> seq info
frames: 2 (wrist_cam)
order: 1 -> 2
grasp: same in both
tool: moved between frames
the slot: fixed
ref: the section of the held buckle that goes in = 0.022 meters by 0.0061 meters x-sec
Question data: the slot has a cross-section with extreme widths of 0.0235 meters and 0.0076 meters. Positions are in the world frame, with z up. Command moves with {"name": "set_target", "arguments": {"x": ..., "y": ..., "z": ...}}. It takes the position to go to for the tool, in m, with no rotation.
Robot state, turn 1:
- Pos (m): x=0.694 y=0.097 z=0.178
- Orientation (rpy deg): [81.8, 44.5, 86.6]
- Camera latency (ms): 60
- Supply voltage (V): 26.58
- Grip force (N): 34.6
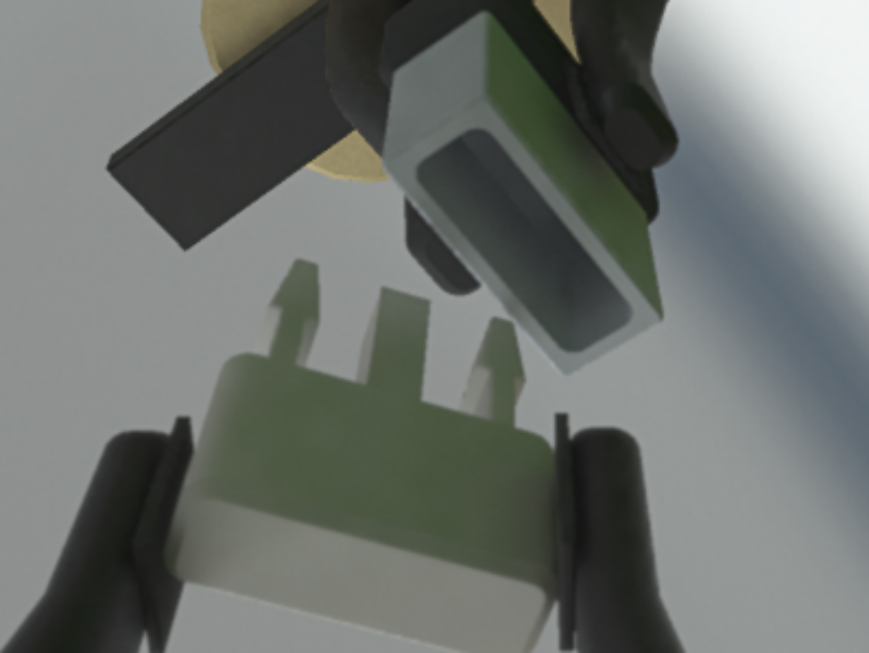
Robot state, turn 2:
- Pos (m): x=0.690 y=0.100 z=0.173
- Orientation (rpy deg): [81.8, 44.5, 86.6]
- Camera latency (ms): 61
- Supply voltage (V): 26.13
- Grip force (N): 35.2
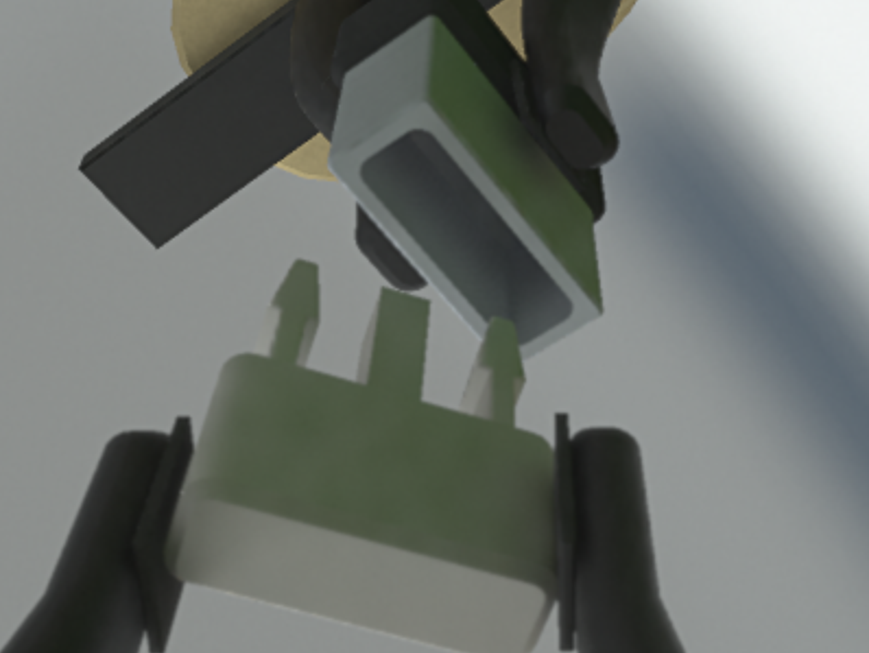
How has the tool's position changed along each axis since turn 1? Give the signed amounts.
x=-0.004 y=0.003 z=-0.005
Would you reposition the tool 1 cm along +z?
{"name": "set_target", "arguments": {"x": 0.690, "y": 0.100, "z": 0.183}}
